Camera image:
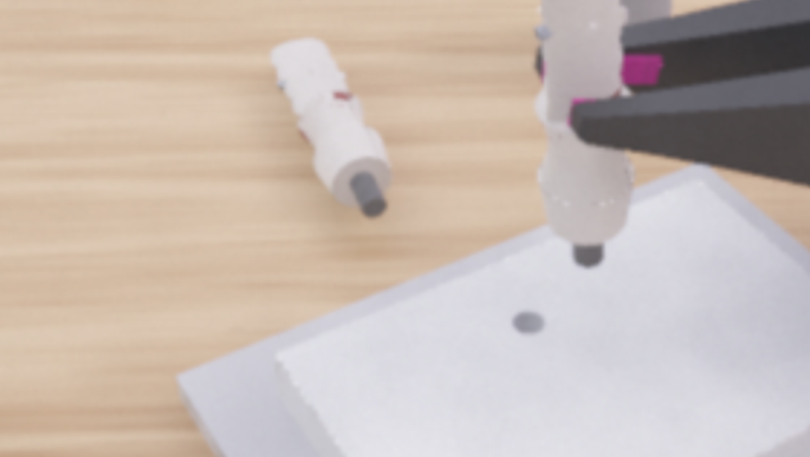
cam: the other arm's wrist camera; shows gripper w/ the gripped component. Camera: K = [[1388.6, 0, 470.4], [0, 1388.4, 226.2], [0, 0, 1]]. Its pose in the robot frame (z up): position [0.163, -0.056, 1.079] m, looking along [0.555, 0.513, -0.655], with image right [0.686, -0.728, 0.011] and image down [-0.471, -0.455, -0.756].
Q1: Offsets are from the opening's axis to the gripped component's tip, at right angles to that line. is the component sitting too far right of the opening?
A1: yes
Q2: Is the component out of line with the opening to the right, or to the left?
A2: right
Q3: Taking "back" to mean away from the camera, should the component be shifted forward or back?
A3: back
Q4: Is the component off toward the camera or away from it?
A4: toward
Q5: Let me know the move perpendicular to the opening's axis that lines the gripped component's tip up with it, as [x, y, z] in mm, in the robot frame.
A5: [-5.1, 8.7, 0.0]
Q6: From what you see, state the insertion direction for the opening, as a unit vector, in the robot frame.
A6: [0.00, 0.00, -1.00]
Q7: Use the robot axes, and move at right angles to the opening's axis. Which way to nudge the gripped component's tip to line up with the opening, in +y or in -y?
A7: +y
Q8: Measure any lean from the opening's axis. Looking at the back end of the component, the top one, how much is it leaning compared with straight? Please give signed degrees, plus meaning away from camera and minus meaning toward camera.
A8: -2°
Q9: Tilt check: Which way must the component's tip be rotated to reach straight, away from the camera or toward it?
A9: The tip must be rotated 2° toward the camera.
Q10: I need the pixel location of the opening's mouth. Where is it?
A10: [528, 322]
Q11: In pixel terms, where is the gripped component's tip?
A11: [588, 257]
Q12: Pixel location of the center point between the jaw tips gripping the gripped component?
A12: [556, 91]
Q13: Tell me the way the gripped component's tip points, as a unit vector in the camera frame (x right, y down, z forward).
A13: [0.08, 0.74, 0.67]
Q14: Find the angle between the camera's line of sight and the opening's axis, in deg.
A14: 45 deg
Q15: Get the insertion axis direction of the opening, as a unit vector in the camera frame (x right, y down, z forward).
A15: [-0.01, 0.76, 0.66]
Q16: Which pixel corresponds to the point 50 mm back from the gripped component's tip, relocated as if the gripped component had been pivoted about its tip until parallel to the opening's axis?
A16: [609, 17]
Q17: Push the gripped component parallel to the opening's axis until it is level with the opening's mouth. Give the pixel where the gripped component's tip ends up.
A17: [581, 331]
